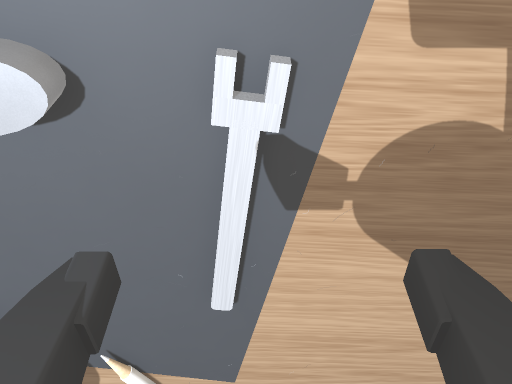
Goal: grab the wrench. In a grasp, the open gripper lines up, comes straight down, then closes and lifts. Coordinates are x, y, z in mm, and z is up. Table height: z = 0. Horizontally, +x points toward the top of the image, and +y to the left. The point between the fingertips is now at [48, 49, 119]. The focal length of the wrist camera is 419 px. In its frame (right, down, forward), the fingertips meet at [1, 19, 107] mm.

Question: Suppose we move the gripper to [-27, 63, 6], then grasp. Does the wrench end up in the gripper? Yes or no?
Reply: Yes

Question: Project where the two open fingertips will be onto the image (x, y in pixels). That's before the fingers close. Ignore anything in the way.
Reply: [169, 206] and [297, 205]

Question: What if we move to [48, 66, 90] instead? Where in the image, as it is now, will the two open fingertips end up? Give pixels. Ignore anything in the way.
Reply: [86, 197] and [325, 195]
